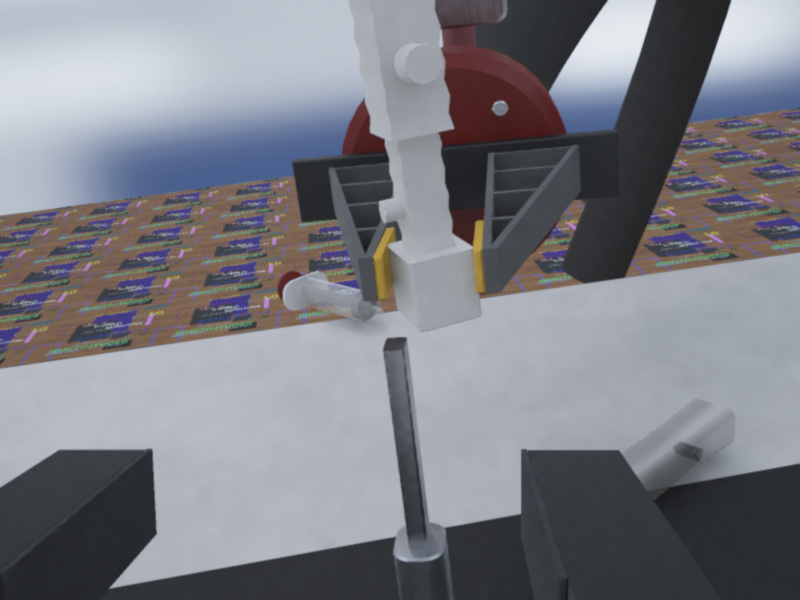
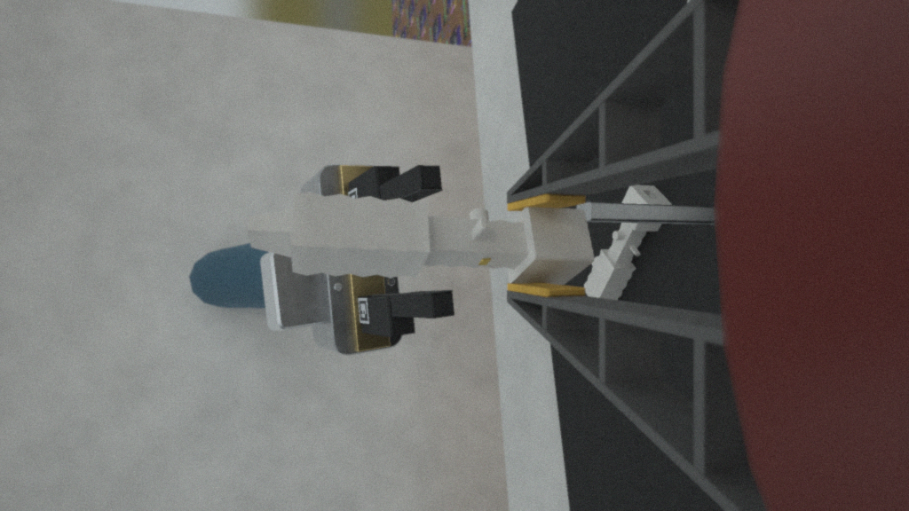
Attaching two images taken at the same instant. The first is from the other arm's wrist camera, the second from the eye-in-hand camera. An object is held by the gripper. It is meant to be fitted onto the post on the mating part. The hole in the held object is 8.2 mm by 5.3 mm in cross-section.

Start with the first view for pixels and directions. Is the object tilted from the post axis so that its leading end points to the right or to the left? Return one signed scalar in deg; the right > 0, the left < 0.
2

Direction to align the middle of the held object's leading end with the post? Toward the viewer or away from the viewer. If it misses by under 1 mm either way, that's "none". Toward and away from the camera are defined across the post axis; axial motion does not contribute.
Toward

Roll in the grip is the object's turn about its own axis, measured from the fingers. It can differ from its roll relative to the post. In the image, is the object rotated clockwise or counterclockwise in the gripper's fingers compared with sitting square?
counterclockwise

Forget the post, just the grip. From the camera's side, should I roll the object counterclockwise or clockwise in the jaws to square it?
clockwise

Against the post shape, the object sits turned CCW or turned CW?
CCW

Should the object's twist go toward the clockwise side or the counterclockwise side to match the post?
clockwise

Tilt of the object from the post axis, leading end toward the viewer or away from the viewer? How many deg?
Away, 1°
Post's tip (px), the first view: [394, 343]
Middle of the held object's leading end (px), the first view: [438, 312]
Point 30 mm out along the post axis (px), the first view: [379, 220]
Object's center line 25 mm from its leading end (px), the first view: [422, 210]
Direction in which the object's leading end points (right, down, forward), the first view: [0.16, 0.92, 0.35]
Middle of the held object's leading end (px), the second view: [573, 248]
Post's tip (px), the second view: [583, 212]
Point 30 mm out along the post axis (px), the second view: [486, 209]
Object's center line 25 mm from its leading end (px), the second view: [488, 244]
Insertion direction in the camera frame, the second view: [0.96, 0.00, 0.29]
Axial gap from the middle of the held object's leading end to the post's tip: 5.6 mm
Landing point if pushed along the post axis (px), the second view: [591, 248]
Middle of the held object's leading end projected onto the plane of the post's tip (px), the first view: [440, 334]

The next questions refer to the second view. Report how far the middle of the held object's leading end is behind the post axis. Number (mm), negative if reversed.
-4.6

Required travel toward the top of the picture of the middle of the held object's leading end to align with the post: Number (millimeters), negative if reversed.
10.3

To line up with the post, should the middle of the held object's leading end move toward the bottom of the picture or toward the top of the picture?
Up
